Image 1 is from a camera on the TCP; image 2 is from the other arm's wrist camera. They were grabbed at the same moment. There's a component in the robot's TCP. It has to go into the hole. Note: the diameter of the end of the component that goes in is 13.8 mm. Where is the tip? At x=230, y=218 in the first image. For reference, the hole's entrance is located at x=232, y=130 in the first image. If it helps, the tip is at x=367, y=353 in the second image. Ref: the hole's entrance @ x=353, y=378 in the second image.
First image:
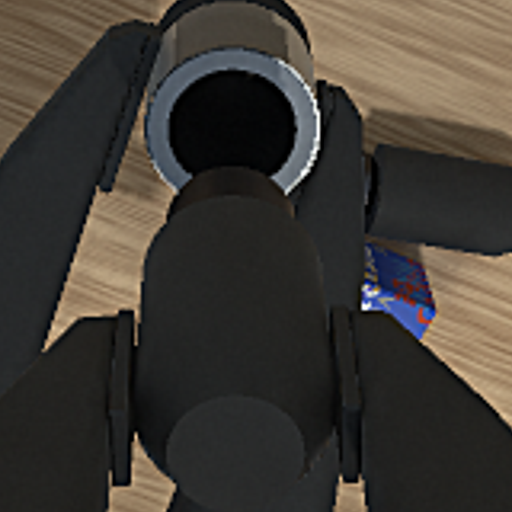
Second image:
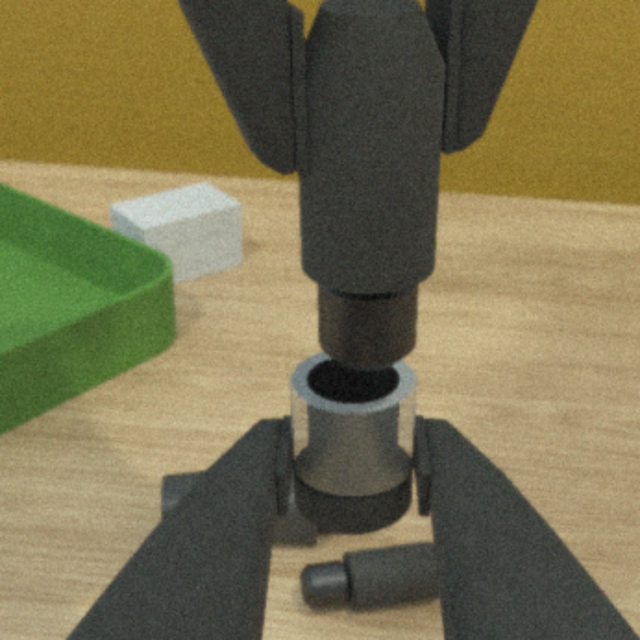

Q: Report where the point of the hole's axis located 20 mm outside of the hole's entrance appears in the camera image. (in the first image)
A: x=234, y=207
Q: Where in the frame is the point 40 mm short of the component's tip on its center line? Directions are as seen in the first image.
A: x=234, y=412
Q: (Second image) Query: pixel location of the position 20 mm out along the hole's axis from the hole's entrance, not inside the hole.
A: x=353, y=257
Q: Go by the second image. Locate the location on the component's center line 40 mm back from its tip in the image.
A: x=369, y=65
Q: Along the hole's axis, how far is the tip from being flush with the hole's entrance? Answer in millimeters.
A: 8.3 mm
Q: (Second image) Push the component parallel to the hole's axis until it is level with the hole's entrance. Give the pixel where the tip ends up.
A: x=366, y=401
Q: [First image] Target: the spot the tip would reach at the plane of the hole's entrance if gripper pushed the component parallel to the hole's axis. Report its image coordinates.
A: x=229, y=186
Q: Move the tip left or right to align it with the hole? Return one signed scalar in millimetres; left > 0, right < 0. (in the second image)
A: 2.0
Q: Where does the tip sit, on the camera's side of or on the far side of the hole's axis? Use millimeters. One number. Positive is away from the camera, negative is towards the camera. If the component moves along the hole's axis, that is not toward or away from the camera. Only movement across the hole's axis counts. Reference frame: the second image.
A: -6.3
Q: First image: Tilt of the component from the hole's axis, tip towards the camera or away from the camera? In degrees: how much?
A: 0°
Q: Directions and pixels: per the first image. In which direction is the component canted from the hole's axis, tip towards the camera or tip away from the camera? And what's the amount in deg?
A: 0°
